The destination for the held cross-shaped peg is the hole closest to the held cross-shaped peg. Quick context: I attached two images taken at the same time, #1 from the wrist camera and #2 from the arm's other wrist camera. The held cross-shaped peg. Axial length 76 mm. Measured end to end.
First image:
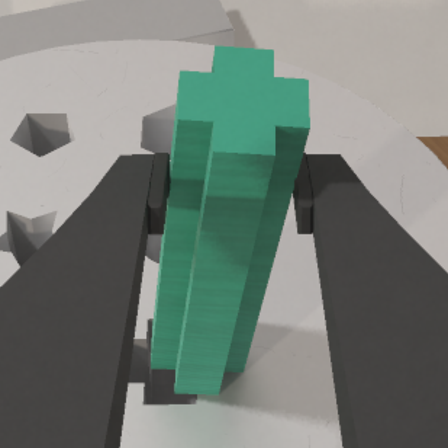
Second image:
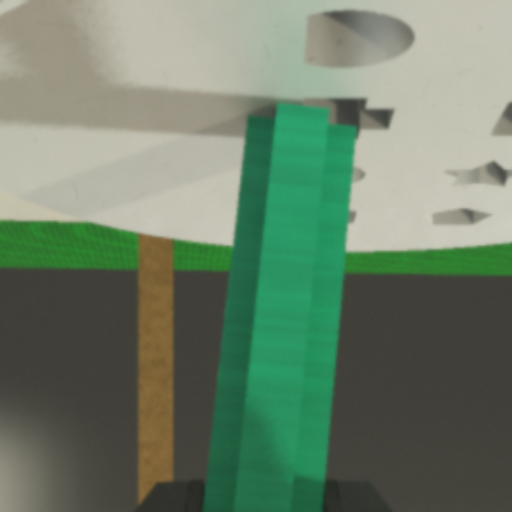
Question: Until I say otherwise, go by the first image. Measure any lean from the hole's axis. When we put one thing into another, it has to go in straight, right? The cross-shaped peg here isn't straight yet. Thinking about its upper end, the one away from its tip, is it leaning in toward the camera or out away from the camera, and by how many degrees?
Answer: In toward the camera, 10 degrees.
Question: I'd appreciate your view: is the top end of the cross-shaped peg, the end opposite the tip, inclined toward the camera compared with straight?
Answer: Yes
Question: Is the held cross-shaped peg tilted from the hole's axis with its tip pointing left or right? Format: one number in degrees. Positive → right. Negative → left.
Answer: -5
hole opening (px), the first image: (171, 360)
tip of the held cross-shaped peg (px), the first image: (197, 350)
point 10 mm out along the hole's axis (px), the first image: (169, 328)
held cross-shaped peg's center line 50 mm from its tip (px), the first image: (224, 206)
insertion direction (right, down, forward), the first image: [-0.01, 0.70, 0.72]
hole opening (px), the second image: (332, 119)
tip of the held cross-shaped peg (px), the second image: (301, 133)
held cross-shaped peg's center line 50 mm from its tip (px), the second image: (269, 446)
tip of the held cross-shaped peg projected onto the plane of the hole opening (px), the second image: (301, 121)
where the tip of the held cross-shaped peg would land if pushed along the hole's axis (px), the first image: (197, 356)
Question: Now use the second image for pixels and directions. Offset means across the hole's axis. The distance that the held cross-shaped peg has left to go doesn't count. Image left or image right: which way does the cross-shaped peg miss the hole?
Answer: Image left
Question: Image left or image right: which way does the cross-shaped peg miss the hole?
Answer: Image left
